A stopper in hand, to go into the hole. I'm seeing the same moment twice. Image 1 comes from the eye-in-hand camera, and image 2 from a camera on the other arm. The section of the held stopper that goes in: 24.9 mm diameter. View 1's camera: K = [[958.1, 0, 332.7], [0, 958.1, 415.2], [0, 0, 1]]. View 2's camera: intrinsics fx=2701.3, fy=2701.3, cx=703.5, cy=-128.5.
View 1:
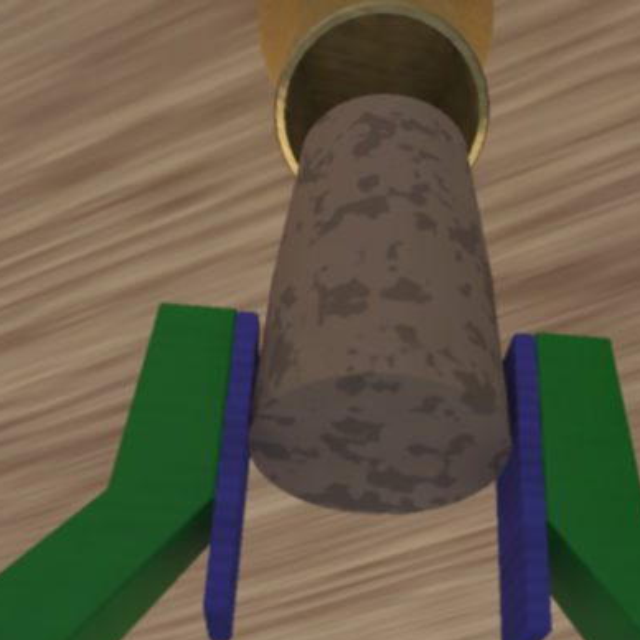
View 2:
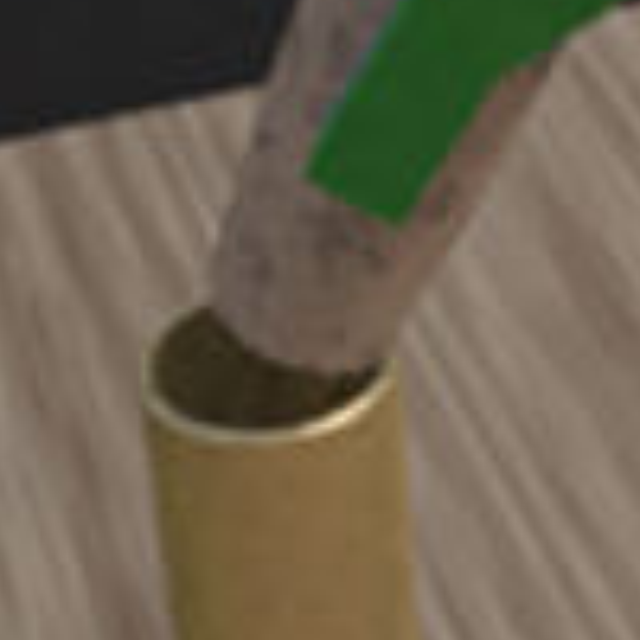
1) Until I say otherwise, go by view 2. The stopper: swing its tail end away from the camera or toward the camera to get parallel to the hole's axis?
away
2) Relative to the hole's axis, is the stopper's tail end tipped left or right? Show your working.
Leading end at [301, 303]
10 mm back along its center line: [333, 233]
If it were straight, that would be at [293, 225]
The difference has a component of 39.0 px right
At about 9.64 px/mm, that's 39.0 / 9.64 = 4.0 mm
Its tail end leans asin(4.0 / 10) = 24° that way, so its leading end points left
Final answer: right
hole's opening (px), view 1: [381, 117]
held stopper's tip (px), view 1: [384, 164]
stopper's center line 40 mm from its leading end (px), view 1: [378, 429]
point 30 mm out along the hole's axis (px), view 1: [386, 191]
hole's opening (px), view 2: [267, 356]
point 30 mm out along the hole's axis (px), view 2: [242, 120]
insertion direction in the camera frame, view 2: [0.01, 0.89, 0.46]
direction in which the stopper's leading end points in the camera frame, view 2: [-0.40, 0.81, 0.43]
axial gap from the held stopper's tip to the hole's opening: 6.6 mm
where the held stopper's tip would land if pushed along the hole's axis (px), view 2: [306, 353]
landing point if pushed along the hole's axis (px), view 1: [383, 149]
